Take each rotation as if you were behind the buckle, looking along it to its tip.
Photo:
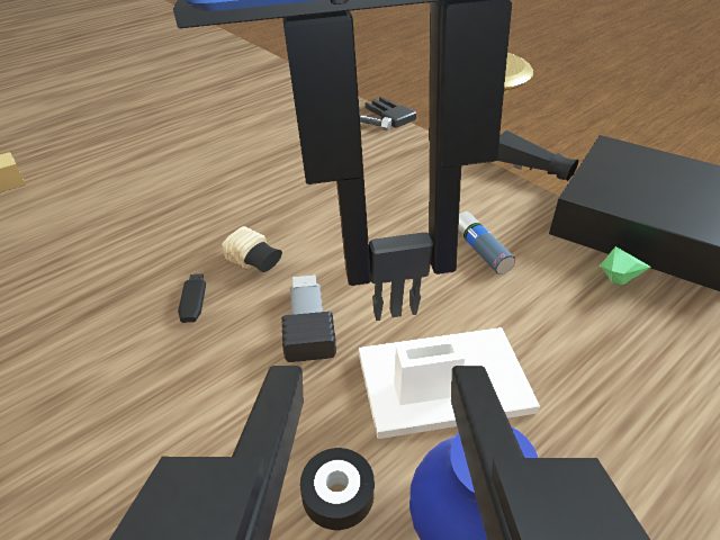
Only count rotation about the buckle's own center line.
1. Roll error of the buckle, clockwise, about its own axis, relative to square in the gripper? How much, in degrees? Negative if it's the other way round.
-4
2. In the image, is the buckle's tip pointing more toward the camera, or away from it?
away
